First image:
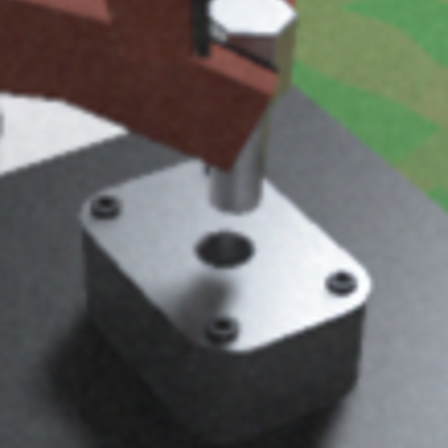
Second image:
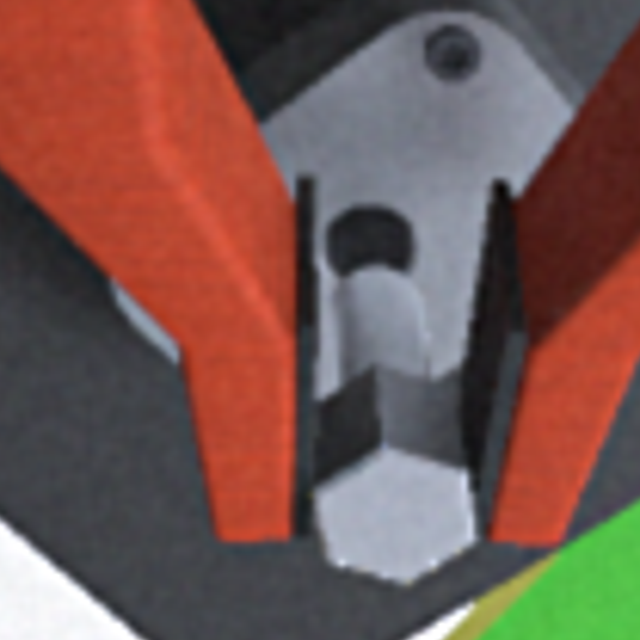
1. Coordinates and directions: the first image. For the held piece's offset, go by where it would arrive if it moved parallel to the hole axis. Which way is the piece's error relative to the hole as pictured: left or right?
Right

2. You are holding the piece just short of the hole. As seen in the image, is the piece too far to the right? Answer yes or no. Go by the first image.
Yes

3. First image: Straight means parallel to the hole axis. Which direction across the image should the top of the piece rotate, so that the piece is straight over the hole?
Left

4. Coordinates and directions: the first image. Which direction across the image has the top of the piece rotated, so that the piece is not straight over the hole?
Right
